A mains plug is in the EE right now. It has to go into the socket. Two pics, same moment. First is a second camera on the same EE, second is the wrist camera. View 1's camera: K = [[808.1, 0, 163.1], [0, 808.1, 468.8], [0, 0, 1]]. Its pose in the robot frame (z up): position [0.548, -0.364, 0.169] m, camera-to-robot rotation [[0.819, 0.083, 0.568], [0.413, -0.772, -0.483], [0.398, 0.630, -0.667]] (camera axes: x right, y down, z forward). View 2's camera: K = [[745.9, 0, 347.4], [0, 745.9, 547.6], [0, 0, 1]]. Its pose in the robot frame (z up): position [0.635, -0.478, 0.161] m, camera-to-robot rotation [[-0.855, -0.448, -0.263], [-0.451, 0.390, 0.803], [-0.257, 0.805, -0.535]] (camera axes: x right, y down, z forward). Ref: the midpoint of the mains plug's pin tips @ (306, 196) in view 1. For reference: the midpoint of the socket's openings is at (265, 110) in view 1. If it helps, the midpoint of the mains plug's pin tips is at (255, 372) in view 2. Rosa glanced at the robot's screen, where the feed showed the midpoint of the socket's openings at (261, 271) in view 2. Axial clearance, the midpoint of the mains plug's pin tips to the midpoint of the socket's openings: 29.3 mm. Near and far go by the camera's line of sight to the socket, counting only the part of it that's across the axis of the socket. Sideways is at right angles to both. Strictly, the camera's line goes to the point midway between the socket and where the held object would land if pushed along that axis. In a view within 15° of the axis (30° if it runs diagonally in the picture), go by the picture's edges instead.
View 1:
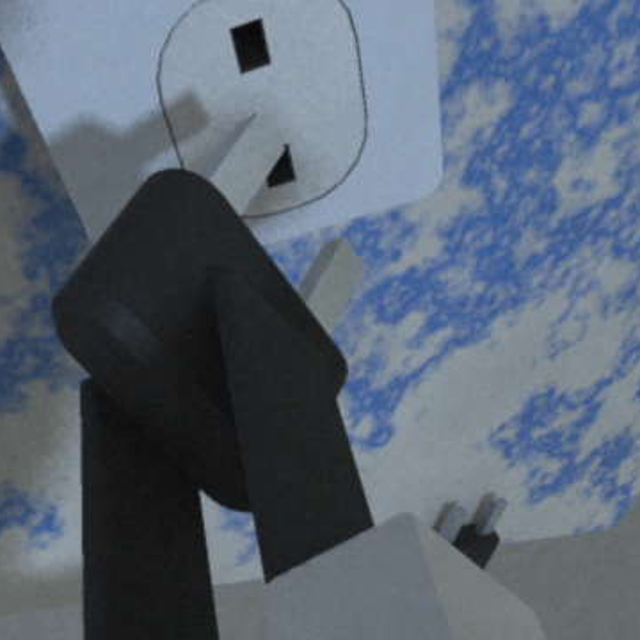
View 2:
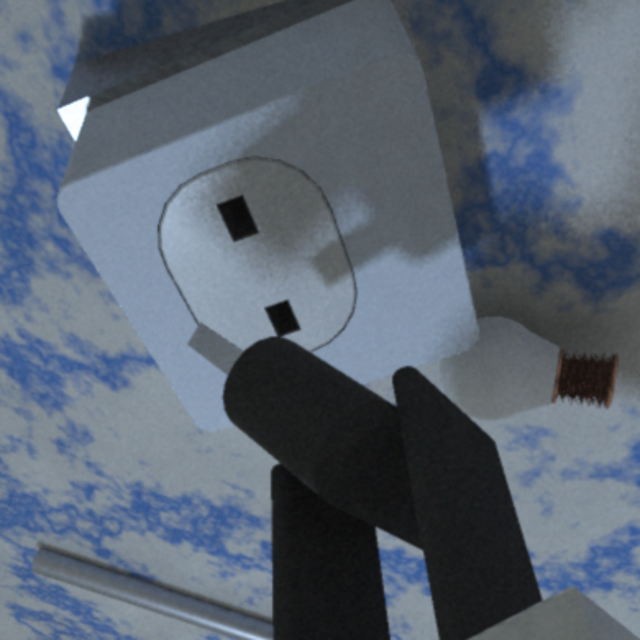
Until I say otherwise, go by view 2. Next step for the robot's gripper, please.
Tilt the mains plug's back end 30° to the left and 12° further from the camera, pivoting on its leading end. Turn it 25° clockwise, as seen from its back end. Move the mains plug 1.8 mm to the right and 1.8 mm nearer to the camera. Then slide it straight in.
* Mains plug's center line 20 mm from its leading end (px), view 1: (249, 287)
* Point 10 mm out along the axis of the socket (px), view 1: (273, 140)
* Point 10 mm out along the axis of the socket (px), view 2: (263, 300)
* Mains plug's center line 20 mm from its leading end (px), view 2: (322, 420)
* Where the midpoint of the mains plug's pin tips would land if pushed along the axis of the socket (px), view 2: (252, 280)
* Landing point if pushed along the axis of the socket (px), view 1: (277, 100)
